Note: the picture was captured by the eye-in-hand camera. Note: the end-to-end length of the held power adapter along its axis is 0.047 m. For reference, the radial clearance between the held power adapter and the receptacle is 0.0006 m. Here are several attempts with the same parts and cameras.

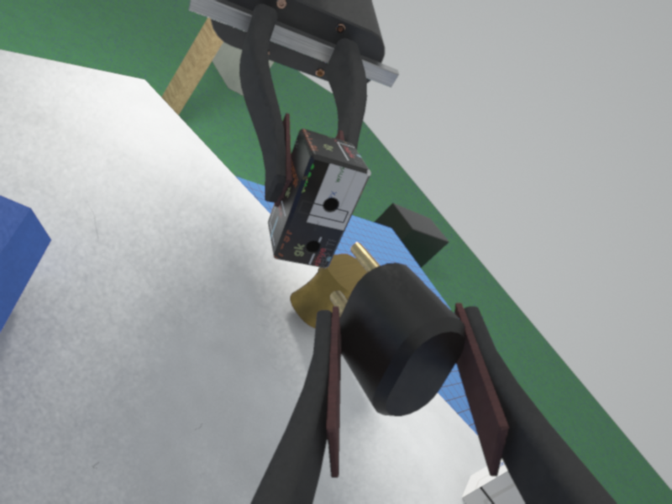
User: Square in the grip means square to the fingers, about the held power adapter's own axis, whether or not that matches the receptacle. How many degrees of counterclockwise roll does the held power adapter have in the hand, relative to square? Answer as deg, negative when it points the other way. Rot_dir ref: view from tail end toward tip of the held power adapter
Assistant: -26

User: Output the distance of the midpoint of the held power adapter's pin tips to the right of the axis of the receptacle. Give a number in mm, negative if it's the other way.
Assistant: 2.1

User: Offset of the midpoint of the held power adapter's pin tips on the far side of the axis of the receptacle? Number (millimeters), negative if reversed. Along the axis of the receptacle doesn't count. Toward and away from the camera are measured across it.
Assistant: 3.9
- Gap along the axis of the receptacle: 24.2 mm

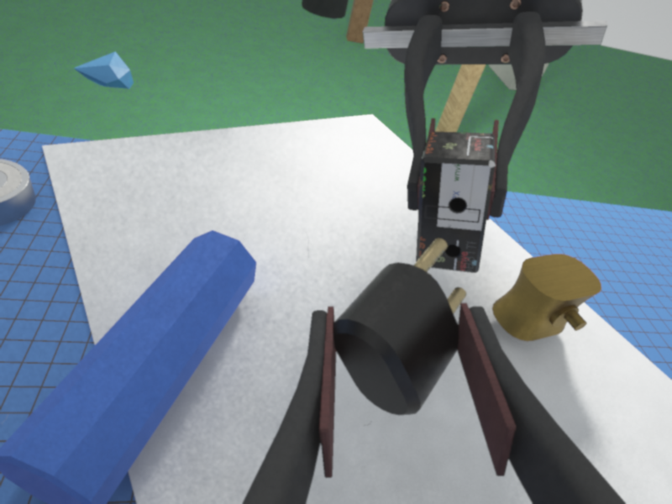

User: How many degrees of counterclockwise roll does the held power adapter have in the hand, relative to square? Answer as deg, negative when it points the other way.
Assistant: 28

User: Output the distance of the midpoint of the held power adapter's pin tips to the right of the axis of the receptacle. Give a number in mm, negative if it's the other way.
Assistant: 0.4

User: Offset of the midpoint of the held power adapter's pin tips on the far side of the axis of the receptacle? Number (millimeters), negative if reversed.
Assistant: 2.9
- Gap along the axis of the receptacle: 19.0 mm

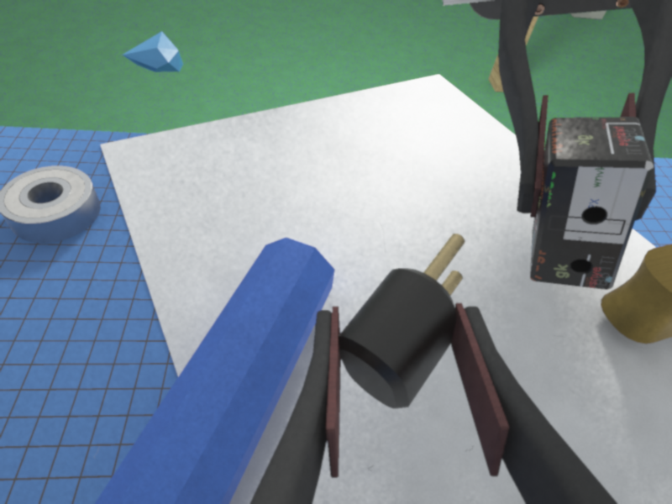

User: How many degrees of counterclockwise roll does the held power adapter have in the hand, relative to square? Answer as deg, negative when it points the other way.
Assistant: 10

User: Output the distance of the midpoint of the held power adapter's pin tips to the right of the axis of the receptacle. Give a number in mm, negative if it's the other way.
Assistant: -34.8

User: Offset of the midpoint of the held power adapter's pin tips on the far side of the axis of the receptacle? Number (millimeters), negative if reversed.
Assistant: 2.3
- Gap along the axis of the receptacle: 7.5 mm
